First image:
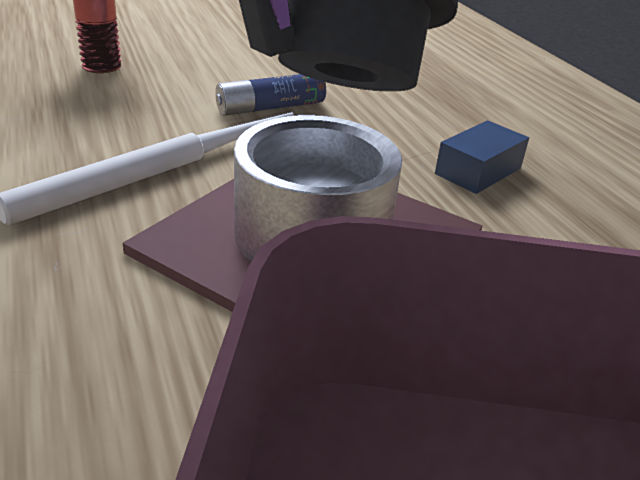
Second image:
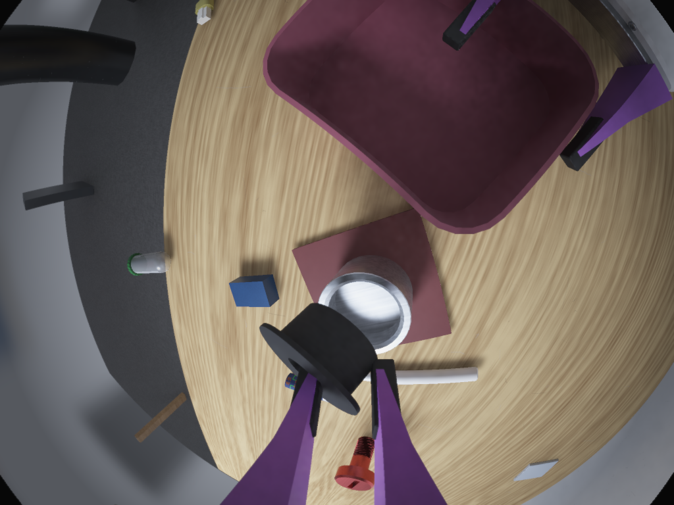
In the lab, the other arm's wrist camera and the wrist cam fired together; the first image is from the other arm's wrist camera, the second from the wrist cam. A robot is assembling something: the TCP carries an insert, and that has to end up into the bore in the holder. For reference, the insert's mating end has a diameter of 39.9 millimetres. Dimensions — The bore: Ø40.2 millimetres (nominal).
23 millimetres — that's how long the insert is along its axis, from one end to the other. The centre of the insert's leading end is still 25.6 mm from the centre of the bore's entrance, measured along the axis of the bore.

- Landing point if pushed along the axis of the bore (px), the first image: [339, 153]
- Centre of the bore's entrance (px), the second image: [362, 317]
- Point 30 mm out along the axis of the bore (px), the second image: [347, 352]
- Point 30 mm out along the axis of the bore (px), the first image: [326, 54]
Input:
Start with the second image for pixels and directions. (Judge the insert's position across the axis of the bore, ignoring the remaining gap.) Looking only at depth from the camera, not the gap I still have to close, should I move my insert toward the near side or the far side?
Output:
Toward the far side.
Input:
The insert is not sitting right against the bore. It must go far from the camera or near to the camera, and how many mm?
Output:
Far from the camera, by 2.6 mm.
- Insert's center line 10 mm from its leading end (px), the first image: [353, 37]
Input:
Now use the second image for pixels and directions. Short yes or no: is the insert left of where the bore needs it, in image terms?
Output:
Yes
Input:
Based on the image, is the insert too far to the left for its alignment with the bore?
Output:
Yes
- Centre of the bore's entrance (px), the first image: [318, 150]
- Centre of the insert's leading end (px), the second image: [340, 336]
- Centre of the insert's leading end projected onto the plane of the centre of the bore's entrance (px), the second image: [354, 309]
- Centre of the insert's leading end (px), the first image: [347, 72]
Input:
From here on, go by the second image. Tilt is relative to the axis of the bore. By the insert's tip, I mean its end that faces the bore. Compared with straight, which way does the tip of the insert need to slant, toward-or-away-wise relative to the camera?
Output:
Away from the camera
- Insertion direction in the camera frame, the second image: [0.30, -0.27, 0.91]
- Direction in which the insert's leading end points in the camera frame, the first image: [-0.19, 0.98, 0.03]
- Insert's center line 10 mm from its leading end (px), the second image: [325, 352]
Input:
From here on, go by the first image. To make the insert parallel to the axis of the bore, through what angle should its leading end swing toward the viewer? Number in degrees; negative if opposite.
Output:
-32.9
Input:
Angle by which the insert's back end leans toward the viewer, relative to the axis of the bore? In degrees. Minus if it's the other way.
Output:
-32.9
